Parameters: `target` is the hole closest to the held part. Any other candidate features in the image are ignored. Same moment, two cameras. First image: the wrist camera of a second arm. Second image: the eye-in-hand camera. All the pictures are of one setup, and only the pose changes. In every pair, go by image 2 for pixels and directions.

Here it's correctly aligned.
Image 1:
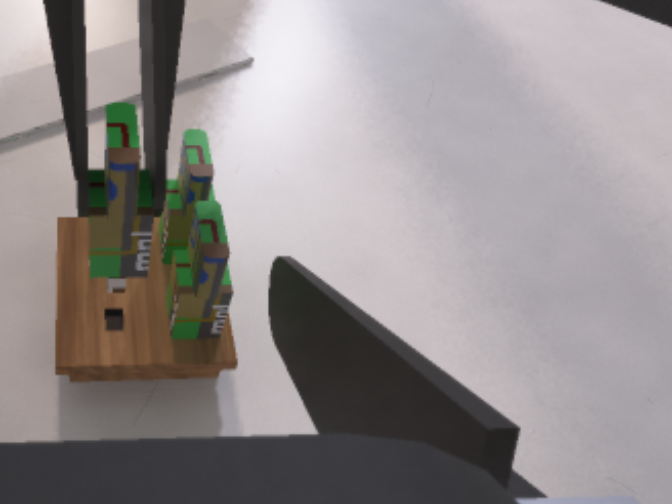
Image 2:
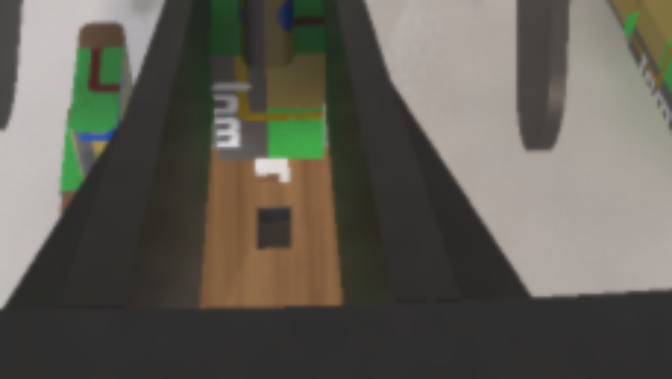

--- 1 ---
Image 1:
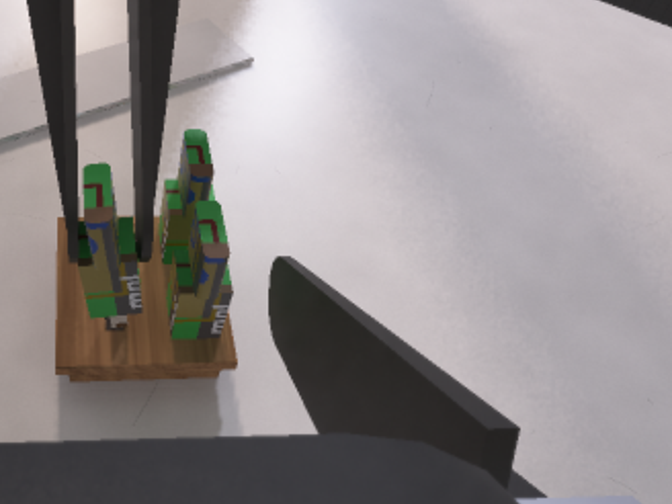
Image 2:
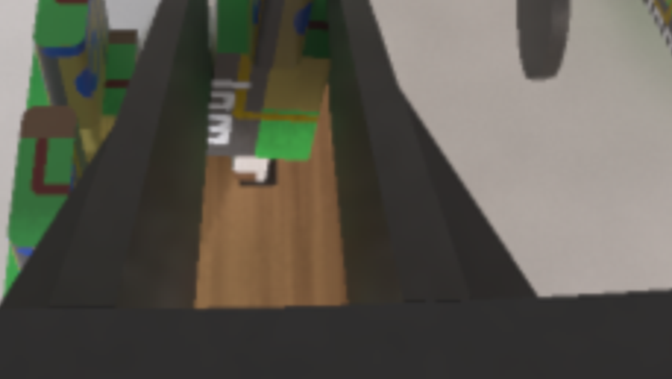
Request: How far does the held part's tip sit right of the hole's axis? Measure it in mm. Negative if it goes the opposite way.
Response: -1.5

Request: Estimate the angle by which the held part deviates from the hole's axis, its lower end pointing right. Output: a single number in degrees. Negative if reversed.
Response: -7.4

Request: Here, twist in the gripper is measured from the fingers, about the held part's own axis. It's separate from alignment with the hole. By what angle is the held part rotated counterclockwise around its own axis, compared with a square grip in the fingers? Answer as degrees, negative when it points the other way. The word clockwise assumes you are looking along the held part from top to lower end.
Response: 0.0

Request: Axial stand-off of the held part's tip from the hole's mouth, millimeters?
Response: 0.4 mm

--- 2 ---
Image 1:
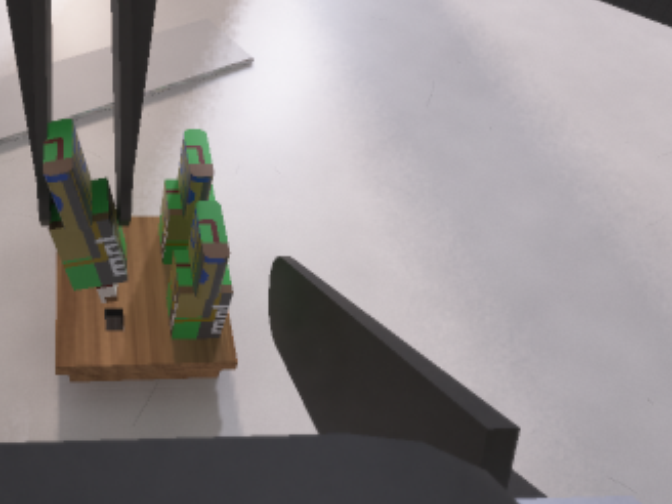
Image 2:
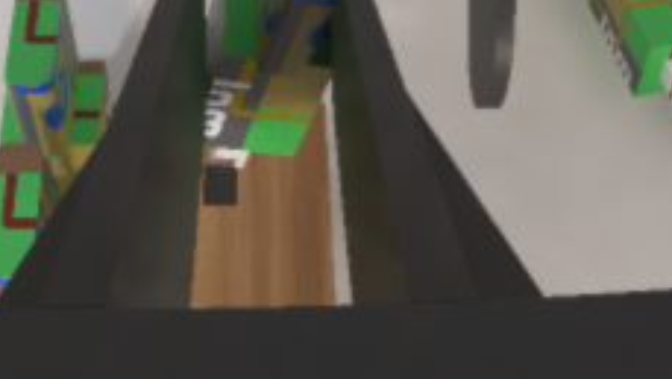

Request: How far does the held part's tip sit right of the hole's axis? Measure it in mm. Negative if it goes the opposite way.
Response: 1.3

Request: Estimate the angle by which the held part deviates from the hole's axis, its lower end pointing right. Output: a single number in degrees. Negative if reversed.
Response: -13.3

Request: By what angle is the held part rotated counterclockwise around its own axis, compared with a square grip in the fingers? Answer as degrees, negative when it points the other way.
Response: -0.5

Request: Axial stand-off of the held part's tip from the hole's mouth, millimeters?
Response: 11.4 mm

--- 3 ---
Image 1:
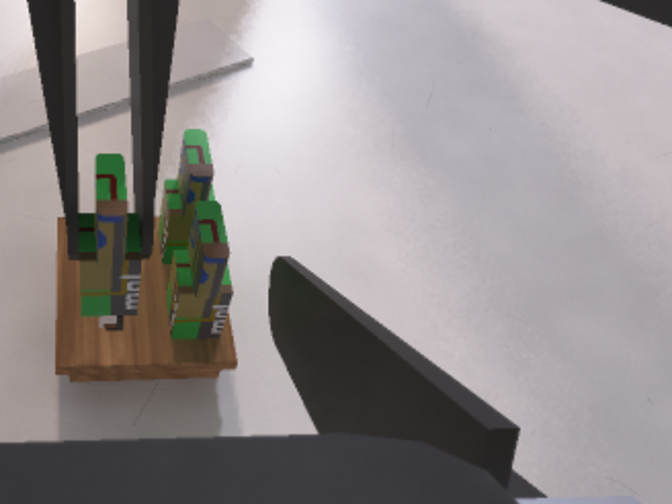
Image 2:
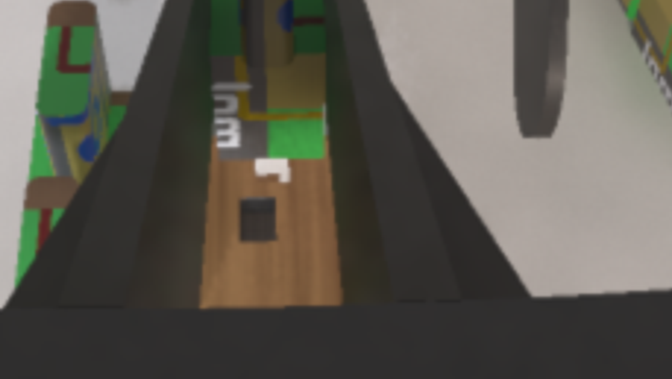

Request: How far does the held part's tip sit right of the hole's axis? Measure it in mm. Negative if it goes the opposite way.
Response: 2.4

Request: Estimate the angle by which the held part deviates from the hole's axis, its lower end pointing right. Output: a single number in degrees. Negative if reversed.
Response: 0.0

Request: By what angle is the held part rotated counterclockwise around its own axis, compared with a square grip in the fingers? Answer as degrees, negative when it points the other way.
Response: 0.0

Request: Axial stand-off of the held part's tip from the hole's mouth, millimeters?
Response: 7.4 mm

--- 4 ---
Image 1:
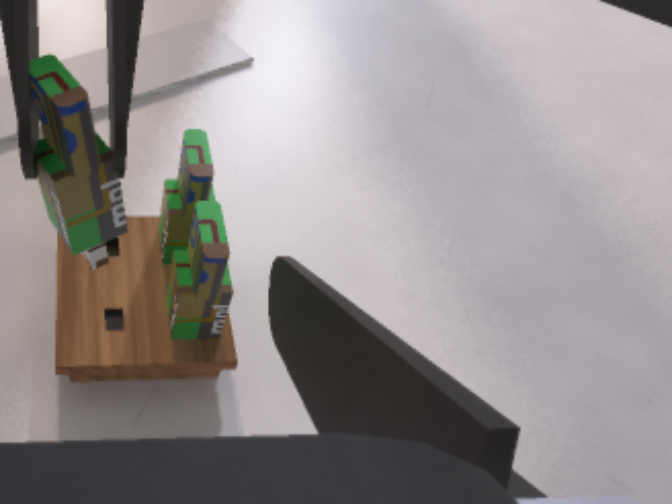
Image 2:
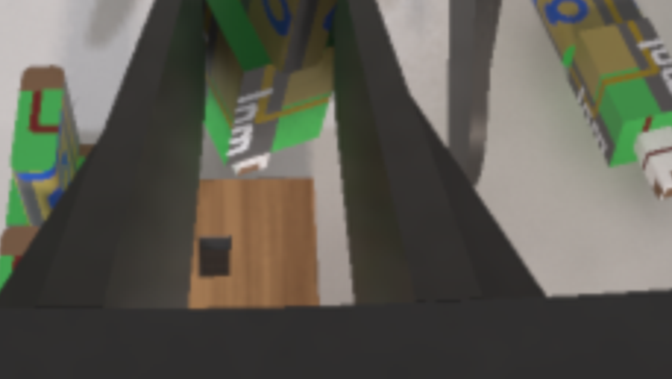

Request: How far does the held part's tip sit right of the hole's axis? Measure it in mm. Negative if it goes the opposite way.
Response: 5.5

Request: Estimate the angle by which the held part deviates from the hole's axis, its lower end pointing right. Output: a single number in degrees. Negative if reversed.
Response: -8.2

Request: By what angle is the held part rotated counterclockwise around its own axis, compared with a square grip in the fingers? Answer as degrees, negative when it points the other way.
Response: 23.5

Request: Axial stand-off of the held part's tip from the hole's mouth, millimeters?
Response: 27.8 mm

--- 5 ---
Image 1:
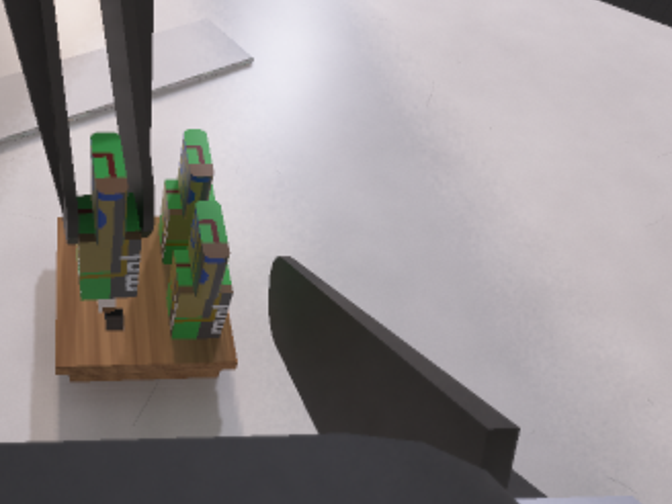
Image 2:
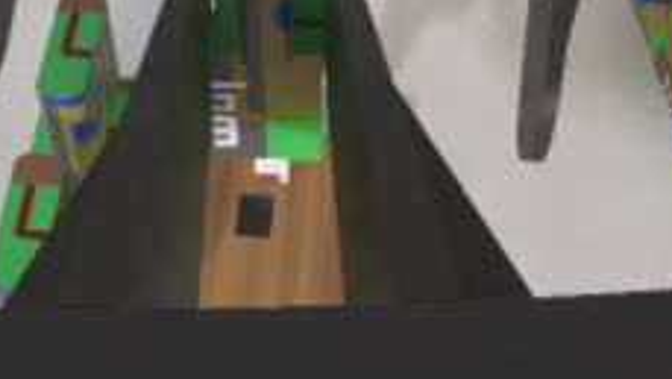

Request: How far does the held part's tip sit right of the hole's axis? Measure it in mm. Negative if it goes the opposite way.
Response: 3.0

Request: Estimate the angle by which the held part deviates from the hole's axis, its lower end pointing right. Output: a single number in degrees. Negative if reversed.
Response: 0.0

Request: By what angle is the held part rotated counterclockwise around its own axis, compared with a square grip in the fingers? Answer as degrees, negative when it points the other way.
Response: -3.2

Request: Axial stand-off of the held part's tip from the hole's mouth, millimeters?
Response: 10.9 mm
